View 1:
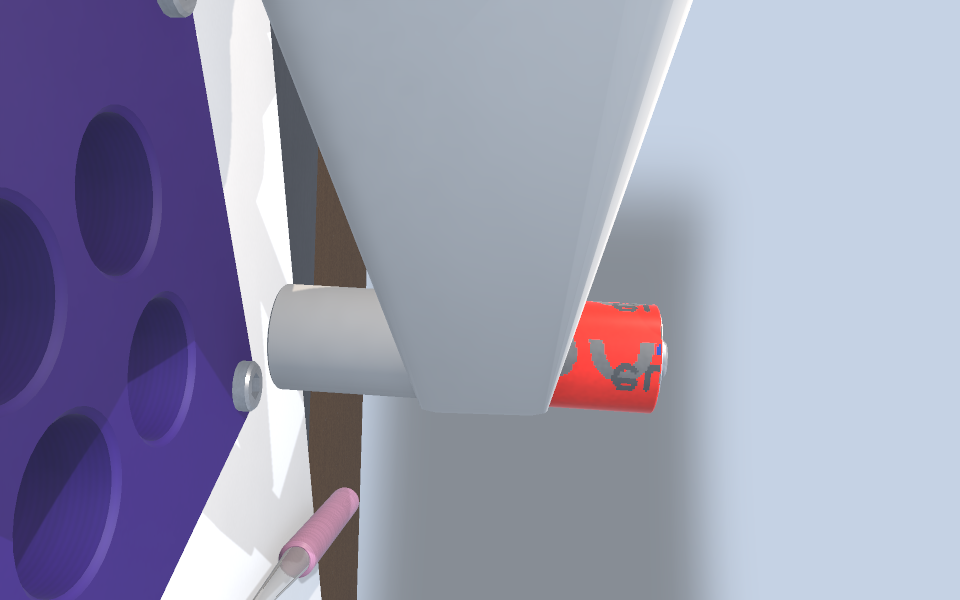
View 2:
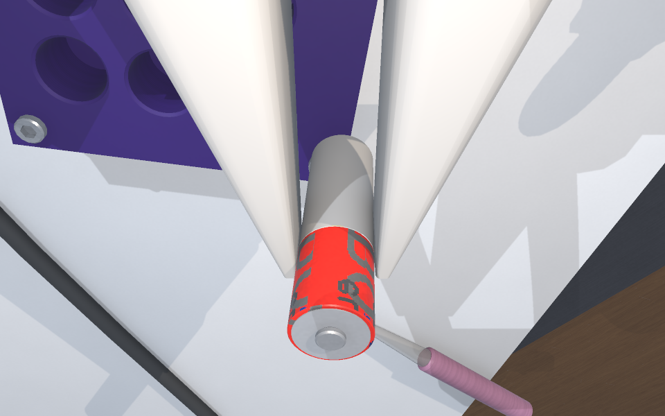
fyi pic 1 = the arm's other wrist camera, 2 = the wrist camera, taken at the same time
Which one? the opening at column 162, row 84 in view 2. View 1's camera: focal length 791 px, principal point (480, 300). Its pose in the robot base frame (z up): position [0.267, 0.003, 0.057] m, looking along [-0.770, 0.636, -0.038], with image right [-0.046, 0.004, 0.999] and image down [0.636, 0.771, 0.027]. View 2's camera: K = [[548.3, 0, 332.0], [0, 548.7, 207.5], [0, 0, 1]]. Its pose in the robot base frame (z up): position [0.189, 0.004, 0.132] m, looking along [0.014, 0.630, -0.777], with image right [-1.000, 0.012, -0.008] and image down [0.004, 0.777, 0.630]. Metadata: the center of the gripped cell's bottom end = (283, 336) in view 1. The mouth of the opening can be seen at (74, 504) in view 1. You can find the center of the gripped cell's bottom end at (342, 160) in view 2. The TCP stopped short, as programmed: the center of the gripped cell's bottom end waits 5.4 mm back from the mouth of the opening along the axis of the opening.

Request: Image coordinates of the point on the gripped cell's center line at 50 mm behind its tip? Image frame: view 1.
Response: (654, 359)
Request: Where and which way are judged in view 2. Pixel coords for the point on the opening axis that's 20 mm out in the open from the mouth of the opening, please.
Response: (136, 131)
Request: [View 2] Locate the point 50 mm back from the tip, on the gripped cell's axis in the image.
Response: (330, 335)
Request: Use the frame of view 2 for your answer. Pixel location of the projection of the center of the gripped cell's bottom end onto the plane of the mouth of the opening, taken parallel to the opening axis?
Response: (342, 147)
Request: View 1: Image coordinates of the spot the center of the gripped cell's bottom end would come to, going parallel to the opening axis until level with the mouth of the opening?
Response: (243, 335)
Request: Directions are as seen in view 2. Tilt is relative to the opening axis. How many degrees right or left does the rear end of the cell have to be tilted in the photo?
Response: 2° right.
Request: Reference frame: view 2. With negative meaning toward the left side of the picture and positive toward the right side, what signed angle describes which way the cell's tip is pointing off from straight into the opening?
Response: +2°
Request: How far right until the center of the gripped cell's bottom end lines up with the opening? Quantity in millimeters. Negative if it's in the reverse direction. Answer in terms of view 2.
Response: -43.0
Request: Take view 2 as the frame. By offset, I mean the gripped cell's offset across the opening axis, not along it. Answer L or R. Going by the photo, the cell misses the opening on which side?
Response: R
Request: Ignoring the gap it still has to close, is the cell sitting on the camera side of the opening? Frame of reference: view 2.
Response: No
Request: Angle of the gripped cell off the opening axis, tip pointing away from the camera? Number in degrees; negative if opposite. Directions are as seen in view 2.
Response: -1
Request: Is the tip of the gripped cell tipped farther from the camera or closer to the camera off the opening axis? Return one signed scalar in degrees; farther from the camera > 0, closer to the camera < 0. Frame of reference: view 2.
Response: -1
